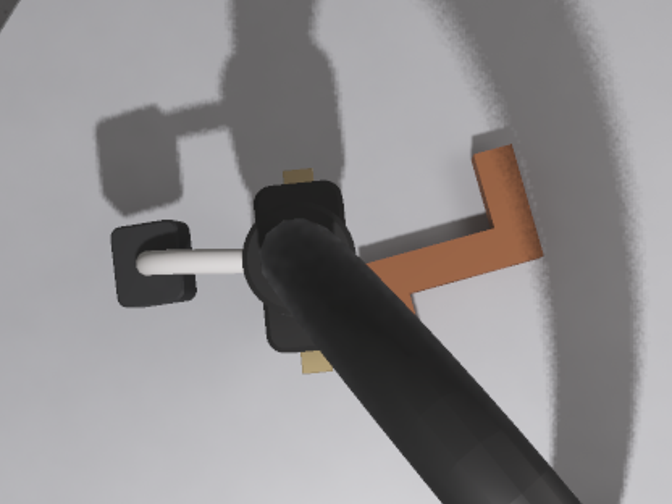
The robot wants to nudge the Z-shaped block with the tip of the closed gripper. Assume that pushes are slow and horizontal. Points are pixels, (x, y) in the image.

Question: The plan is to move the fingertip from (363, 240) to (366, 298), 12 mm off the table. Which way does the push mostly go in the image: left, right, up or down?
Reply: down

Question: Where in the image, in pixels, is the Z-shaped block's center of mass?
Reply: (451, 261)

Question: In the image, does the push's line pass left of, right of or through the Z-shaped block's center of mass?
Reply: Left of it

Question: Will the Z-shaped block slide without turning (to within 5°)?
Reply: No.
